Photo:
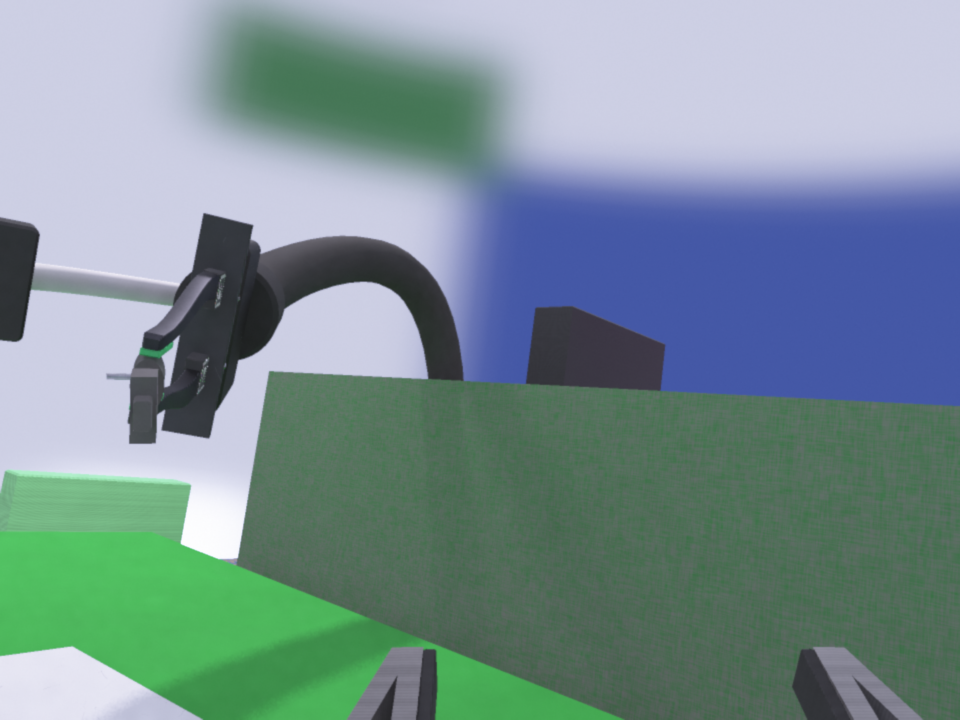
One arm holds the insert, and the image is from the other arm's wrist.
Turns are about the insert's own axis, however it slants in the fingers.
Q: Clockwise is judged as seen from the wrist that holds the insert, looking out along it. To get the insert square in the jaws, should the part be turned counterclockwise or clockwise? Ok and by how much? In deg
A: 8.4° counterclockwise
